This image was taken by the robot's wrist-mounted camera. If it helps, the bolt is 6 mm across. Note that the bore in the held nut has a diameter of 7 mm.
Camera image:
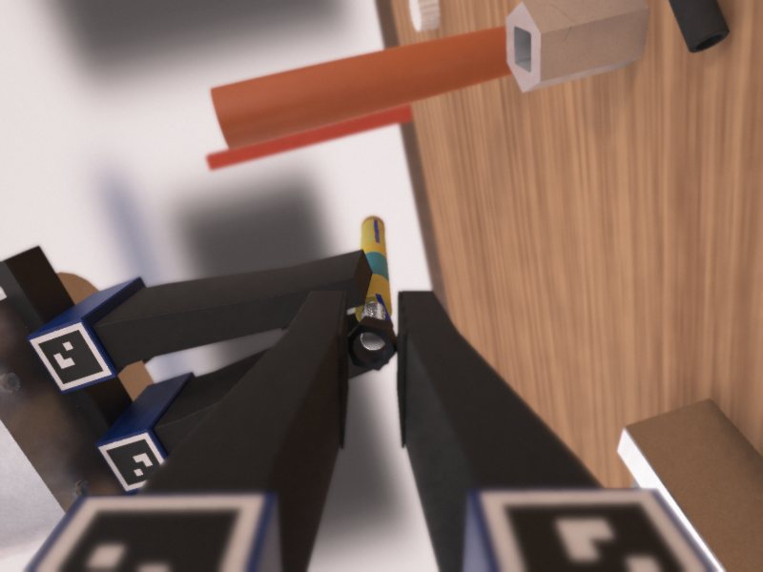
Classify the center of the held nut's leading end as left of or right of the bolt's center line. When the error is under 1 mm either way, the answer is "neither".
neither
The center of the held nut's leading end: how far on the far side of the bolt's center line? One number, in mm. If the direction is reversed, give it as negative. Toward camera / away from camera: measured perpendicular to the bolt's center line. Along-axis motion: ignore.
-2
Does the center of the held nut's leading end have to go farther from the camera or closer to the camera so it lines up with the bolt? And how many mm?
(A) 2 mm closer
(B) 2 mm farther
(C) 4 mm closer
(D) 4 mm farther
B
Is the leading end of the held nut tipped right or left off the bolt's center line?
Right
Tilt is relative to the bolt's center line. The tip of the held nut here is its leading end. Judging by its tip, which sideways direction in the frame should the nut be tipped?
Left
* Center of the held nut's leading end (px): (374,337)
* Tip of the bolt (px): (373,338)
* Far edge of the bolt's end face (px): (374,350)
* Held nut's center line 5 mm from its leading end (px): (369,348)
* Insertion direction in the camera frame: [-0.03, -0.31, 0.95]
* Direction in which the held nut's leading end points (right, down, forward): [0.19, -0.31, 0.93]
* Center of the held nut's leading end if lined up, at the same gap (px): (373,344)
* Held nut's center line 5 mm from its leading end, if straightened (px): (375,347)
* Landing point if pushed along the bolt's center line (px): (374,331)
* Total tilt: 13 degrees
